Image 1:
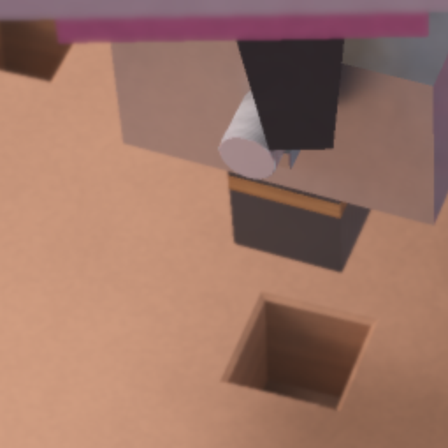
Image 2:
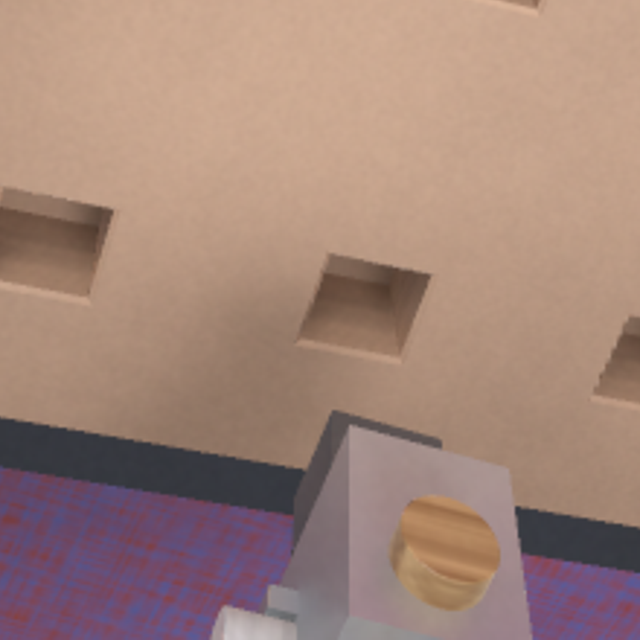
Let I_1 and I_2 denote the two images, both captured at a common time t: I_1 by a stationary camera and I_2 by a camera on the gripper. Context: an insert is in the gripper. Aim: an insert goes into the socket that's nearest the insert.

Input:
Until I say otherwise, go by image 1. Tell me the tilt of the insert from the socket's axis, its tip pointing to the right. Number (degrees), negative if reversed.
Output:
1
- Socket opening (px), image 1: (300, 350)
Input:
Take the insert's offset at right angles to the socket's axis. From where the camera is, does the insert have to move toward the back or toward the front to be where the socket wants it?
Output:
back
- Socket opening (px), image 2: (366, 310)
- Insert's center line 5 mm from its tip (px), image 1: (306, 181)
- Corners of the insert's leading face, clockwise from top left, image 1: (277, 165), (377, 192), (340, 272), (237, 245)
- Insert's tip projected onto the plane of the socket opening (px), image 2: (352, 319)
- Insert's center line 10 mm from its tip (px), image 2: (368, 558)
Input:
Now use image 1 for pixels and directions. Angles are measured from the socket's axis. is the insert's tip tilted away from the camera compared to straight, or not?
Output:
yes
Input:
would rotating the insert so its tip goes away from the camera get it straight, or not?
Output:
no
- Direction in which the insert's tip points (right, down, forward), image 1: [0.02, 0.70, 0.72]
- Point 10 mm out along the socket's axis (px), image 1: (298, 276)
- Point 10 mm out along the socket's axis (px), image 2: (374, 381)
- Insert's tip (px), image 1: (308, 218)
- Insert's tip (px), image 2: (367, 465)
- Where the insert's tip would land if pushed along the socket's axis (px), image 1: (310, 361)
